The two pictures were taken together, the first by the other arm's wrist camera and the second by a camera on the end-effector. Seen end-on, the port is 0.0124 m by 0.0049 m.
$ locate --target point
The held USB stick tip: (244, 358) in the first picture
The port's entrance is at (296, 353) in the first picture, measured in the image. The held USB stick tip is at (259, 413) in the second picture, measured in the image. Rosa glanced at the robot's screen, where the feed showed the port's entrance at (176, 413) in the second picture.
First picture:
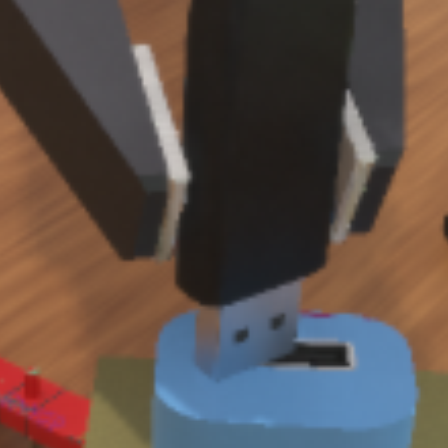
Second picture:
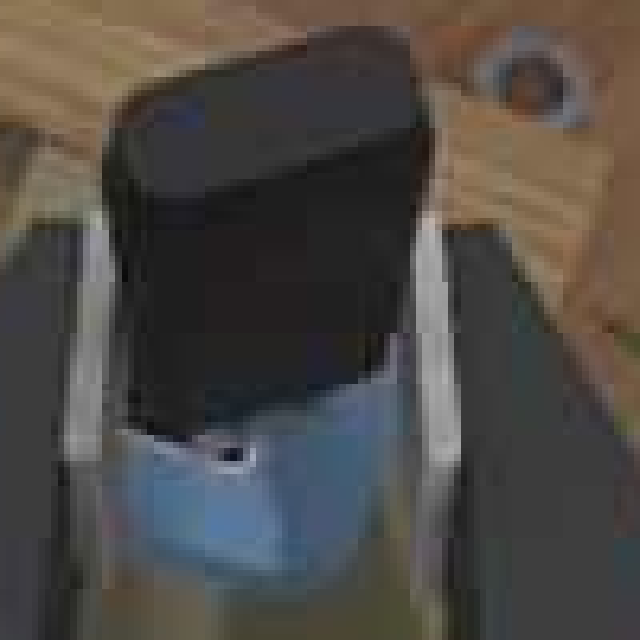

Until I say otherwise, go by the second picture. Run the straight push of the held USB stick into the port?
No. Swing the held USB stick's tail end 3 degrees toward the viewer, pivoting on its tip. Roll it 37 degrees clockwise, as seen from its tail end. Shift the held USB stick 6 mm to the left. Then slide it straight in.
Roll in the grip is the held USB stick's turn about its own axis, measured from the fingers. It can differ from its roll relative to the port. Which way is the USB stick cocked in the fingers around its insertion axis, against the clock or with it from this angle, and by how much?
Against the clock, 19°
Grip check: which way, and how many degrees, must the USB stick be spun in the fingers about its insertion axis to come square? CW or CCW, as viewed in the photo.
CW 19°
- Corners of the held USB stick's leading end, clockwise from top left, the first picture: (192, 364), (272, 334), (295, 352), (214, 384)
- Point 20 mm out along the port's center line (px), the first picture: (308, 206)
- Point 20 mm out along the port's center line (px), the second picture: (166, 336)
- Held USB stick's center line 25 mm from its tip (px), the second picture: (263, 295)
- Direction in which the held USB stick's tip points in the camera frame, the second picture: [-0.02, 0.57, 0.82]
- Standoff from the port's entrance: 0 mm
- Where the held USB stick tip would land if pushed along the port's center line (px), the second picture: (259, 414)
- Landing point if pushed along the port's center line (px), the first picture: (244, 361)
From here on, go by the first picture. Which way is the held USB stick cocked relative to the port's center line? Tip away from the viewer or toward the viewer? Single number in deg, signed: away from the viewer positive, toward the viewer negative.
3
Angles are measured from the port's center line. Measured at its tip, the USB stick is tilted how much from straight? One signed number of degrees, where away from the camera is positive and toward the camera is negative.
+3°
